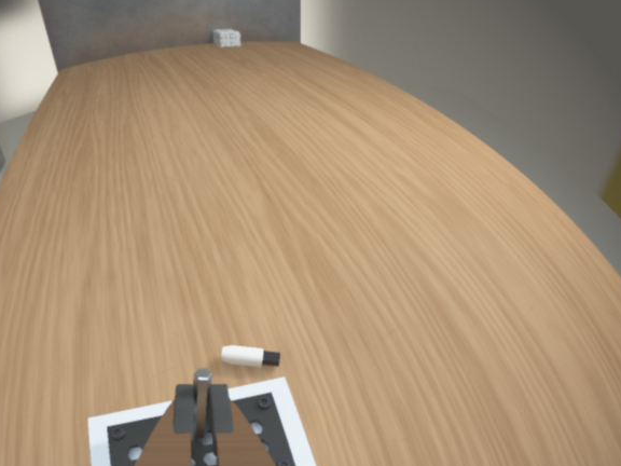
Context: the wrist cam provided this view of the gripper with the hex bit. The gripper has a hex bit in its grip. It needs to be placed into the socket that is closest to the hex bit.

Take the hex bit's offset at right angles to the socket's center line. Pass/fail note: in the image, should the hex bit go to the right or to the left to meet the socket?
To the right
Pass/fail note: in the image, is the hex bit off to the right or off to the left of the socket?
Off to the left
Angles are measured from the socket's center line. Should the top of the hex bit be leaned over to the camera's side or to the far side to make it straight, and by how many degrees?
To the camera's side, 14 degrees.
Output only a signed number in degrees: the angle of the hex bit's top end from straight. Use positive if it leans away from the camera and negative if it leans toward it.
14
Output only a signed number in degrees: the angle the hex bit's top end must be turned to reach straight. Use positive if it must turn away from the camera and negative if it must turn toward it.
-14
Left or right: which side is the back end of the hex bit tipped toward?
Right
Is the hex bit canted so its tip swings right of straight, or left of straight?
Left
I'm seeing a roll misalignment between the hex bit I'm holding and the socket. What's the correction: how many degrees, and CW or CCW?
11° CCW
